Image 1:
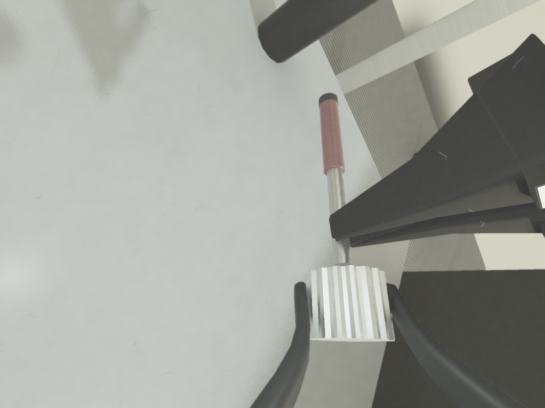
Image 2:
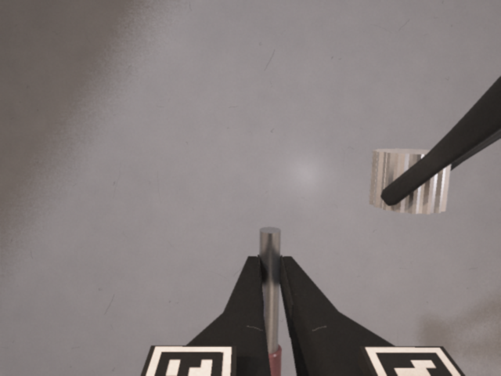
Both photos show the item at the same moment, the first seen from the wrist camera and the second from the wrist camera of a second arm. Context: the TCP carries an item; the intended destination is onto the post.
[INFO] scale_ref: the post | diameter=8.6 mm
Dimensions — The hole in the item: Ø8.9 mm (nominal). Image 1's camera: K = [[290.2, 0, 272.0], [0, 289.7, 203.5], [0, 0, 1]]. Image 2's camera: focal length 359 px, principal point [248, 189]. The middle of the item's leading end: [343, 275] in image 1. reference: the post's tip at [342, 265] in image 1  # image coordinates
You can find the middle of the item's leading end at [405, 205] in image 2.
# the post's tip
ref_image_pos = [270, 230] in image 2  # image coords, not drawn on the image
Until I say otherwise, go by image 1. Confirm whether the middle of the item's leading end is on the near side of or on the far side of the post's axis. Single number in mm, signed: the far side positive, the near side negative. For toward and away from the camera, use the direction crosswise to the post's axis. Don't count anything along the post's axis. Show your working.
Image 1: leading end at [343, 275], post at [342, 265]
Image 2: leading end at [405, 205], post at [270, 230]
Let g be the gap along the axis, d the offset away from image 1's camera, and s the offset to the right in image 1
s ≈ 0.2 mm
In image 1 it looks 3.0 mm out along the axis: 0.97 g + 0.25 d = 3.0
In image 2 it looks 44.2 mm across the axis (right is positive): -0.91 d - 0.42 s = 44.2
Solving: g = 15.6 mm, d = -48.7 mm
Answer: -48.7

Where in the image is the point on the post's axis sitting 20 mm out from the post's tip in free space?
[346, 309]

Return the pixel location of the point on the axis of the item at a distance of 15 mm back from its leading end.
[348, 329]

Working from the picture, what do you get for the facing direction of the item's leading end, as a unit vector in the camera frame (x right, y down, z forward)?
[0.02, -0.89, 0.45]

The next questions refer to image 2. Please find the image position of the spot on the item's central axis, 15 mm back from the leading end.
[410, 159]

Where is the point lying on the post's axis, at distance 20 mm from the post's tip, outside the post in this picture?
[271, 180]

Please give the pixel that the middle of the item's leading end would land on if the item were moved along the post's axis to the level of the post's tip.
[401, 251]

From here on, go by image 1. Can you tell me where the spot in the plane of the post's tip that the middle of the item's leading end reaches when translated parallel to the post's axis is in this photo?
[339, 226]
